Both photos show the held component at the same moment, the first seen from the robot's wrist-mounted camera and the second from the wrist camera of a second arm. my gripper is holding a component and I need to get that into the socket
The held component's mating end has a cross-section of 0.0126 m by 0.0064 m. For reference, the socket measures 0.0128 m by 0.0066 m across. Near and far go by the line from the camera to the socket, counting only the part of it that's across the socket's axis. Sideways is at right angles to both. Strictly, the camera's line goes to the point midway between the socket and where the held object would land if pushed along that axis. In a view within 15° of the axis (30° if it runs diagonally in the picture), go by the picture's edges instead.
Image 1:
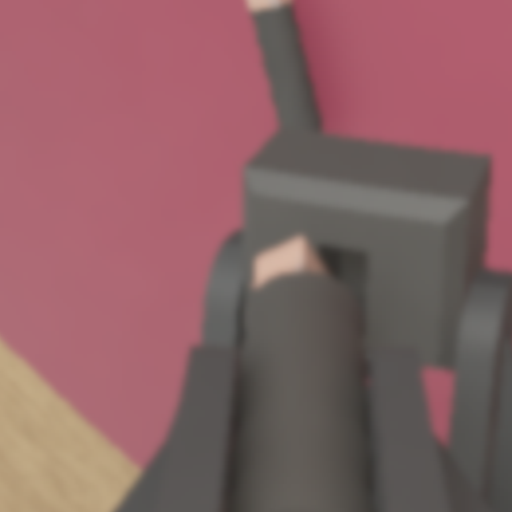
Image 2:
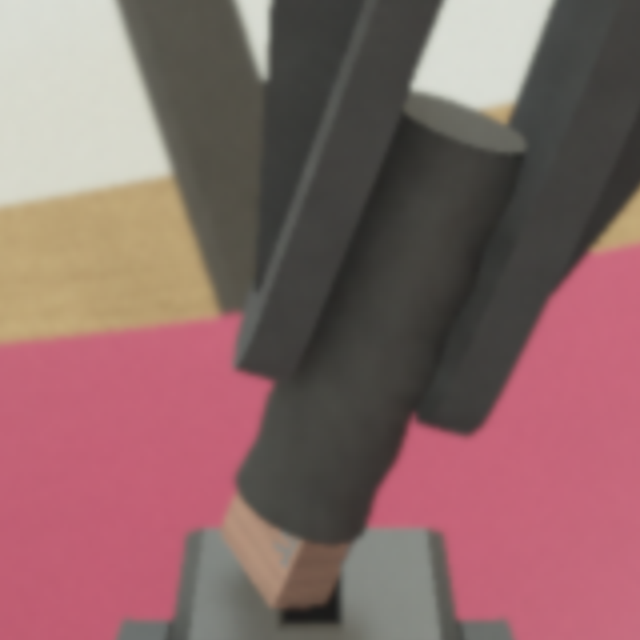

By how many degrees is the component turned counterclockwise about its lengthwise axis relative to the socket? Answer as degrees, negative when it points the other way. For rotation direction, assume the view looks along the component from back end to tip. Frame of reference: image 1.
30
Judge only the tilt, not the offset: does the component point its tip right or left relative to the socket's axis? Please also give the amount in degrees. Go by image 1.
left, 17°
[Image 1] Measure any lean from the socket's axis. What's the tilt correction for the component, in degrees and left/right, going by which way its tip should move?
17° right
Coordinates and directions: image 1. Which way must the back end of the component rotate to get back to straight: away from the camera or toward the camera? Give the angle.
Away from the camera, 10°
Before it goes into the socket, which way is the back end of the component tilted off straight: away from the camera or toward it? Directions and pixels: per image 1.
The back end is tilted 10° toward the camera.
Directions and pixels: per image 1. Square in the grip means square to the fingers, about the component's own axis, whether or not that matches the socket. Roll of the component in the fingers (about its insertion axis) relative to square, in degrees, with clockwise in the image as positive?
-30°
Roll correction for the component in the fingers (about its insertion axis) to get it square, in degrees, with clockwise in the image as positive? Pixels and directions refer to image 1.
30°
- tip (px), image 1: (304, 281)
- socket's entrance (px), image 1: (341, 290)
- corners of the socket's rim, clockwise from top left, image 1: (317, 243), (368, 251), (365, 335), (316, 326)
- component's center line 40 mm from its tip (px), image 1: (303, 478)
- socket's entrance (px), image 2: (310, 592)
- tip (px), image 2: (270, 569)
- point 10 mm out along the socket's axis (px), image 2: (310, 516)
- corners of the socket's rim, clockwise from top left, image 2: (280, 557), (341, 557), (344, 630), (277, 629)
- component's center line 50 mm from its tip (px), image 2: (447, 150)
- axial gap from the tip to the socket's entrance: 2.0 mm
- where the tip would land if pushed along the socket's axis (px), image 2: (270, 583)
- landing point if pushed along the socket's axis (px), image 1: (310, 274)
